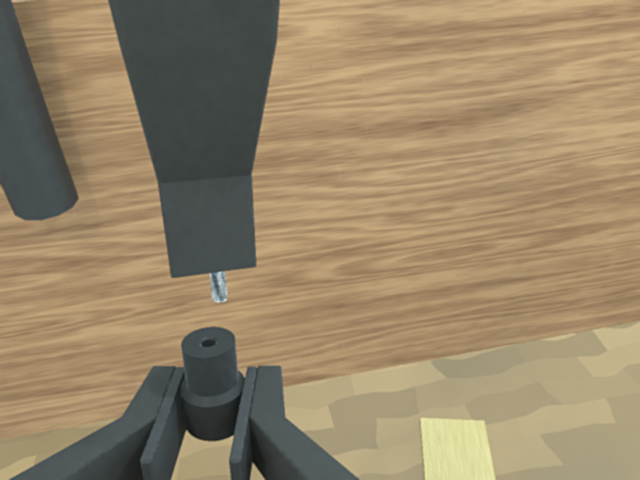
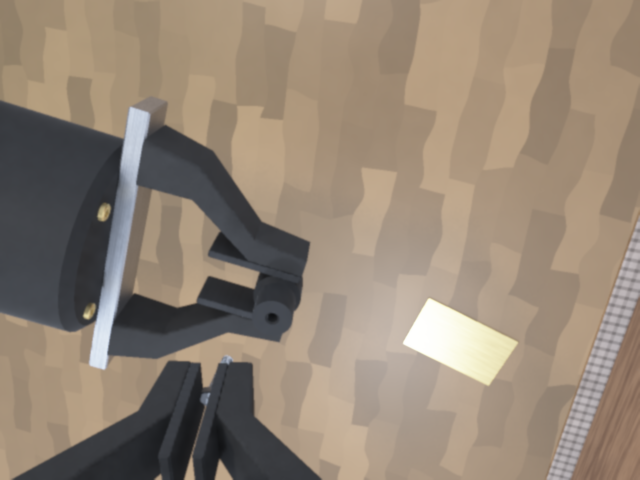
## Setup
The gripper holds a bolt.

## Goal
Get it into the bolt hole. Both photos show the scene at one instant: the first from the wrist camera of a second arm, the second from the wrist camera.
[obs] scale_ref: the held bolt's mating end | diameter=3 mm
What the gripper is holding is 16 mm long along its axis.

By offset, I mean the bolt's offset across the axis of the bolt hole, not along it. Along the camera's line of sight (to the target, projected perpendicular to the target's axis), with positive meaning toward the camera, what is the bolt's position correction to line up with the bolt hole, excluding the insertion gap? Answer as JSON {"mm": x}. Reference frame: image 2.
{"mm": 5.2}

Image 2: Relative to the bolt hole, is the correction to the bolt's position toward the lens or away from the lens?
Toward the lens

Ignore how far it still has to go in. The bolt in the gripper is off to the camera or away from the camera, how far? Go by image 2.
Away from the camera, 5.2 mm.

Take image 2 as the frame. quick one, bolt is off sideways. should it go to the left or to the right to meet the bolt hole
to the right

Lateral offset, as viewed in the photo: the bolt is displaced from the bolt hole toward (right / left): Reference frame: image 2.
Left
